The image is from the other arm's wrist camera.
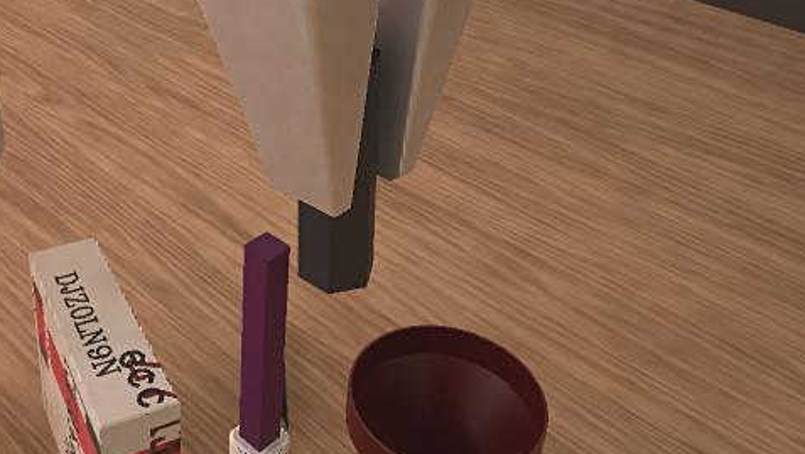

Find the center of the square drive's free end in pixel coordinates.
[267, 246]

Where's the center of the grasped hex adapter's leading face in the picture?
[335, 271]

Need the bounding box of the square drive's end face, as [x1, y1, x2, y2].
[242, 231, 291, 261]

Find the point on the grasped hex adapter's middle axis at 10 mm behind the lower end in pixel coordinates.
[336, 222]

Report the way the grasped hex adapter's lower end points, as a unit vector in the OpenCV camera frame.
[0.02, 0.92, 0.40]

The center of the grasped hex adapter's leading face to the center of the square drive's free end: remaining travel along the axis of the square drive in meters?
0.003 m

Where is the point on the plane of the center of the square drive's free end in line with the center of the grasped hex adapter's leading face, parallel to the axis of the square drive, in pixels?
[334, 286]

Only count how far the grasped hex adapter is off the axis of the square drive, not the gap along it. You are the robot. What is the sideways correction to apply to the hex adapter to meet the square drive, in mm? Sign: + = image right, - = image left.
-13 mm

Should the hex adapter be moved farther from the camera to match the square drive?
Yes

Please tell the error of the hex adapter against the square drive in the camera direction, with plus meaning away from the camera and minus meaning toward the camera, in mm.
-10 mm

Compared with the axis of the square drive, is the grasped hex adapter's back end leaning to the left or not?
yes

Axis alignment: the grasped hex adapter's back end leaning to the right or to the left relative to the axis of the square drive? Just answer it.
left
